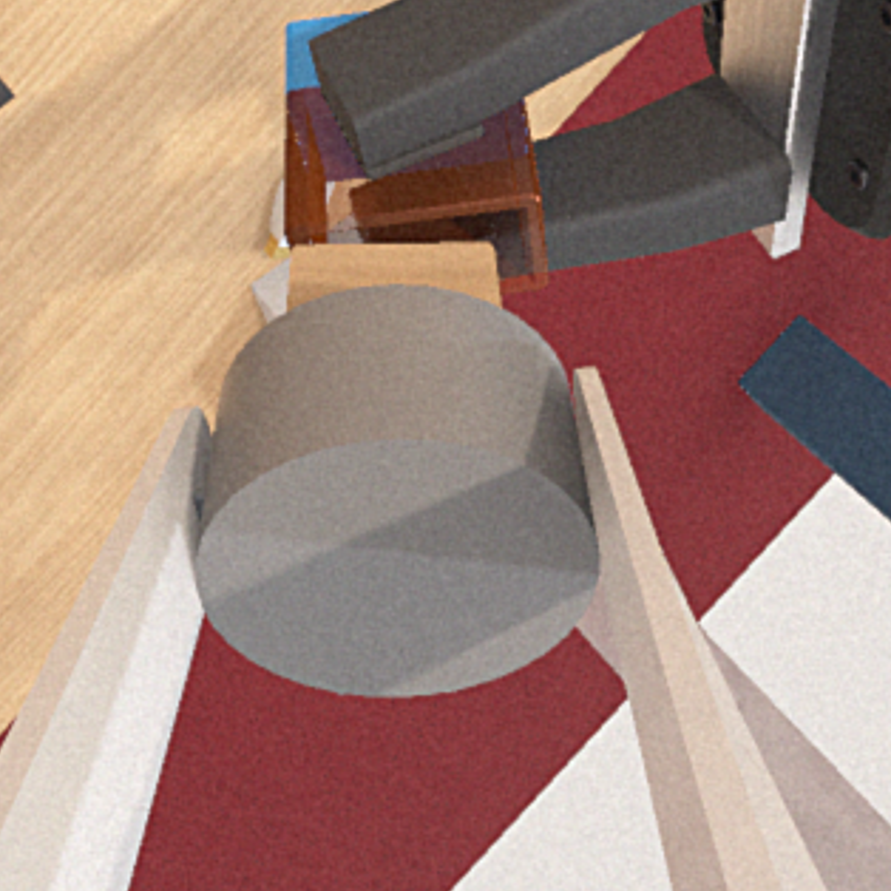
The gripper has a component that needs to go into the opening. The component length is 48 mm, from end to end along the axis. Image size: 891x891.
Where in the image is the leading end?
(393, 280)
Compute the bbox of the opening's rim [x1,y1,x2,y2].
[308, 212, 527, 306]
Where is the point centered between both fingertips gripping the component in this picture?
(395, 438)
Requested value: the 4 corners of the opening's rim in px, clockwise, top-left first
(308, 240), (520, 212), (527, 280), (329, 306)
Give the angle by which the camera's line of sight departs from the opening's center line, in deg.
53°
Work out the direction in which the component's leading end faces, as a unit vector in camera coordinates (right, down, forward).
[-0.04, -0.56, 0.83]
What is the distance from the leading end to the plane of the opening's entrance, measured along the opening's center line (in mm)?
9.1 mm
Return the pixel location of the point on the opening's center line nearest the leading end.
(425, 313)
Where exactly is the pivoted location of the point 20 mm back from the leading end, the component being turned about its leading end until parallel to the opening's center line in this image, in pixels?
(401, 413)
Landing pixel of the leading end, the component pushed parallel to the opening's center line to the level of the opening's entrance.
(389, 226)
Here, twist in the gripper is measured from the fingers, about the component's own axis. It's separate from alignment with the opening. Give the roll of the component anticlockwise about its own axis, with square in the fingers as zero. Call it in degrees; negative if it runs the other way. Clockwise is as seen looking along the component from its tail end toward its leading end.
-6
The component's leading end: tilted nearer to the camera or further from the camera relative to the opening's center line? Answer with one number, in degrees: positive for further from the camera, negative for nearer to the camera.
15
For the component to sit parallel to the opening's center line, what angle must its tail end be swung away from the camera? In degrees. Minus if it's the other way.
15
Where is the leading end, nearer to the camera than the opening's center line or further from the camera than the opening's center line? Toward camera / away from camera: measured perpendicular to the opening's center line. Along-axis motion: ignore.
nearer
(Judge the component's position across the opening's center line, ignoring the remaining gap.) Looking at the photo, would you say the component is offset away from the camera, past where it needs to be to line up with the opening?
No
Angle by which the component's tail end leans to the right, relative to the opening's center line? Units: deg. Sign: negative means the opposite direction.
-1
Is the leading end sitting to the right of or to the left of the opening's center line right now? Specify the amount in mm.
left, 4.0 mm
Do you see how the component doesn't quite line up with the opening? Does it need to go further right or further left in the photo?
It needs to go further right.
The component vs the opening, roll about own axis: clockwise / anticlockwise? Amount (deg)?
clockwise, 8°
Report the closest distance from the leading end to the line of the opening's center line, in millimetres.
9.2 mm
